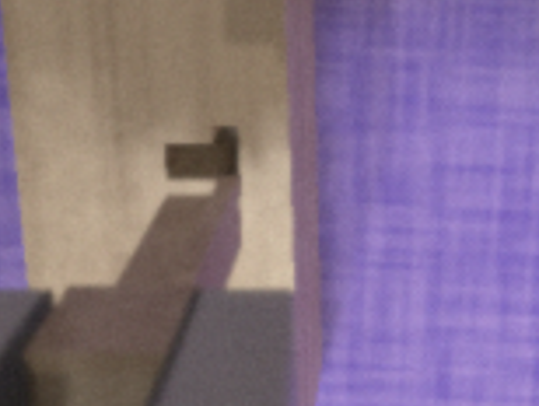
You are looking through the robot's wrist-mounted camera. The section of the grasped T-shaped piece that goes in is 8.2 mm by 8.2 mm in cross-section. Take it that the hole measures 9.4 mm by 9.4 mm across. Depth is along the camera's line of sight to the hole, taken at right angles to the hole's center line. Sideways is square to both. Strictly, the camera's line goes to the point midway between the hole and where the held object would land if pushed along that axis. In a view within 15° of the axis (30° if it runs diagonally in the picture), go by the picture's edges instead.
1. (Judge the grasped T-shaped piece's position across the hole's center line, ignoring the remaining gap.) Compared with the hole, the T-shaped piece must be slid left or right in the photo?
Left
